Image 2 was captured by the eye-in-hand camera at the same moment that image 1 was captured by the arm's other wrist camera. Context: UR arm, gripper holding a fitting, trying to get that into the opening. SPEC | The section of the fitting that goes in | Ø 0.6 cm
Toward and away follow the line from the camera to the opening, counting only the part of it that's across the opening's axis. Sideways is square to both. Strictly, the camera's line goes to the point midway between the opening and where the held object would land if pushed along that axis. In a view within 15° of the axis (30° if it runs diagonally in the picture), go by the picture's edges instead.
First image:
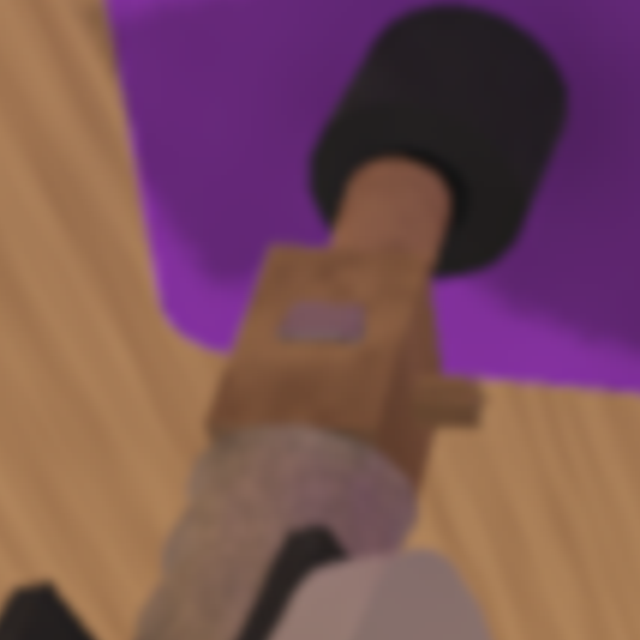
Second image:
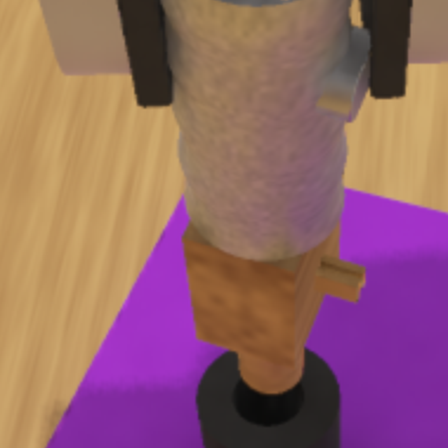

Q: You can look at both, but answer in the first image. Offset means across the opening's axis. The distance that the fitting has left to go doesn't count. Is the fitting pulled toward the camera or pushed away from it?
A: pulled
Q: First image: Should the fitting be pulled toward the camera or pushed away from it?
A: pushed
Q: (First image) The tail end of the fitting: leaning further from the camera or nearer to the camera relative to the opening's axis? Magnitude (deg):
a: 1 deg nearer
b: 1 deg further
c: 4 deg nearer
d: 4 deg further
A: d
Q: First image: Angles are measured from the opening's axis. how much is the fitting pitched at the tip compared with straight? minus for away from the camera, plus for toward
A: +4°
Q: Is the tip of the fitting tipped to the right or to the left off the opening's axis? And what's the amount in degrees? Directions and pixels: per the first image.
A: 6 deg left
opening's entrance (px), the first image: (416, 193)
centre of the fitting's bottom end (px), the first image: (401, 194)
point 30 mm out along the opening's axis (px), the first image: (253, 526)
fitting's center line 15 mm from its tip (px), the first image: (345, 370)
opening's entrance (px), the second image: (268, 396)
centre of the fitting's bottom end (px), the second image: (271, 367)
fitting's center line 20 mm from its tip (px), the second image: (266, 232)
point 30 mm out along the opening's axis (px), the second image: (246, 146)
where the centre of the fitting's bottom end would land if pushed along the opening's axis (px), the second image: (272, 382)
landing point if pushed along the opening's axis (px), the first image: (412, 172)
